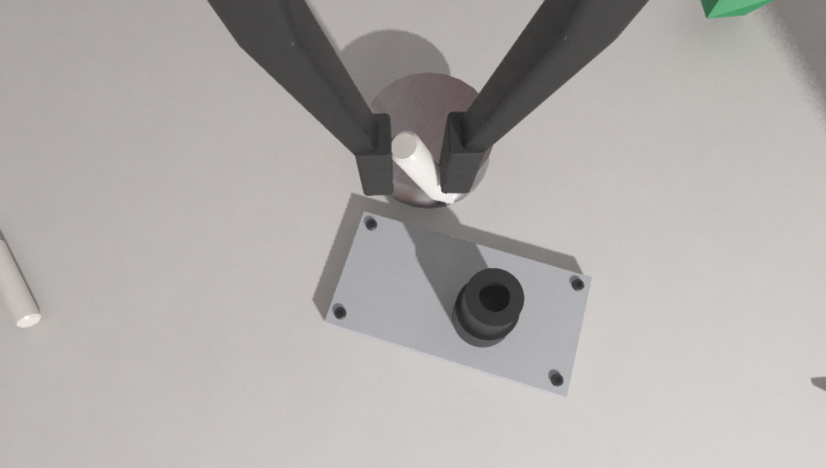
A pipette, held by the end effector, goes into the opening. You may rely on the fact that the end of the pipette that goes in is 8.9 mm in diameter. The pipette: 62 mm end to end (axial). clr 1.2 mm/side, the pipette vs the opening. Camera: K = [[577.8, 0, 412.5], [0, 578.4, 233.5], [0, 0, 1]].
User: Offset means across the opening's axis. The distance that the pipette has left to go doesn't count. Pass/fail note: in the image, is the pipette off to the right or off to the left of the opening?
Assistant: Off to the left

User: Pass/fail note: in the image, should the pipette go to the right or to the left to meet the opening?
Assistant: To the right

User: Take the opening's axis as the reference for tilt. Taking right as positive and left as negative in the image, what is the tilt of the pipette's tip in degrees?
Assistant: 13°

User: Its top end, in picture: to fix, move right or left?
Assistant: right

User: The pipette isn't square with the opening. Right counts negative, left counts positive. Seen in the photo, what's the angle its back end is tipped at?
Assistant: 13°

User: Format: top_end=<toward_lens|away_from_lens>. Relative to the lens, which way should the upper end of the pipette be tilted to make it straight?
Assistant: top_end=away_from_lens

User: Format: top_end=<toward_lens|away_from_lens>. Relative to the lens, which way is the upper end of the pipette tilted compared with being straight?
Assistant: top_end=toward_lens

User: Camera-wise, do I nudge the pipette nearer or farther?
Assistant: nearer
